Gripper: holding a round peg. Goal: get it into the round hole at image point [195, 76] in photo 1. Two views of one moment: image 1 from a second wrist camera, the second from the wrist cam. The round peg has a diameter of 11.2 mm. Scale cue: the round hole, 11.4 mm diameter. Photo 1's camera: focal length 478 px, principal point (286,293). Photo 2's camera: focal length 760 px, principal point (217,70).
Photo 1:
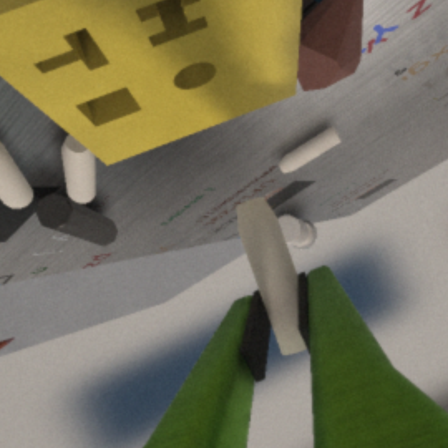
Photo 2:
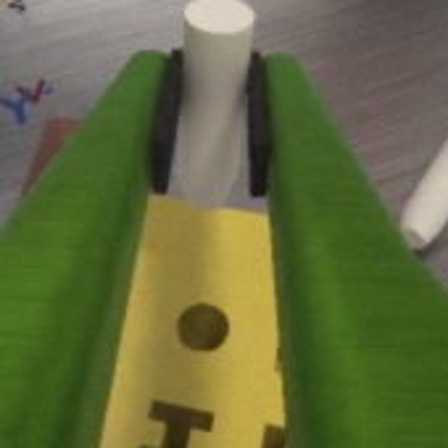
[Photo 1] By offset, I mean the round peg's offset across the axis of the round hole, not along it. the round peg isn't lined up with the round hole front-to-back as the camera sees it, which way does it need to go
forward, toward the camera

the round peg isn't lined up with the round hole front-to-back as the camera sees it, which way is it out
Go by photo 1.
back, away from the camera

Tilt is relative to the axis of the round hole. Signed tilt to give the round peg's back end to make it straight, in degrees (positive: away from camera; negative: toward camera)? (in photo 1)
-5.8°

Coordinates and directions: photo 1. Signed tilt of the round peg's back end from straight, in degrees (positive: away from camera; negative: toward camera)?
+5.8°

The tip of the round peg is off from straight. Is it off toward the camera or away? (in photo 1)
toward

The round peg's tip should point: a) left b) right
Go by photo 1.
a

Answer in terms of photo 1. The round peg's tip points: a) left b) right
b

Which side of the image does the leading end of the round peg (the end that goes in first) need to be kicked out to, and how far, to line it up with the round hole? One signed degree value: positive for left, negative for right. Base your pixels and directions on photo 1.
1.6°

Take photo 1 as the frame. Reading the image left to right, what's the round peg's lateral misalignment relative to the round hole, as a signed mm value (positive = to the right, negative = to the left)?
+1.5 mm
